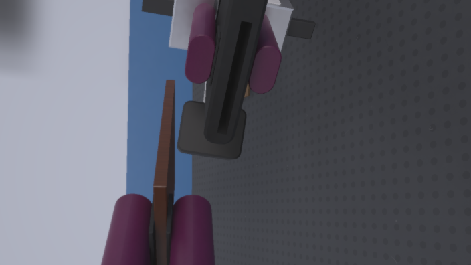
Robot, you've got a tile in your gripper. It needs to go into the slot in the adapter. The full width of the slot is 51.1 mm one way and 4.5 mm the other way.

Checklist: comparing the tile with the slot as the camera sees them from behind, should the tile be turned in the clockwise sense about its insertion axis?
Yes
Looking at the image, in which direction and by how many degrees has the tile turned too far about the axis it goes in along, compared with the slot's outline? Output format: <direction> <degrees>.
counterclockwise 8
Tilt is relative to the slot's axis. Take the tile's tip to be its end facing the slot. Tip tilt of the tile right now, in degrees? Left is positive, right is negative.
+3°
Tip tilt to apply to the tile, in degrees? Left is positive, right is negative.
-3°
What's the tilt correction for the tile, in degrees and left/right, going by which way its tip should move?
3° right
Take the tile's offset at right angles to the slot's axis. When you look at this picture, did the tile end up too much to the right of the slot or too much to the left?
left
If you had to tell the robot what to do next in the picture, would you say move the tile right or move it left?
I'd say move it right.
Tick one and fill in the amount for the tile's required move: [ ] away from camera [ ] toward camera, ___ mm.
Toward camera, 20 mm
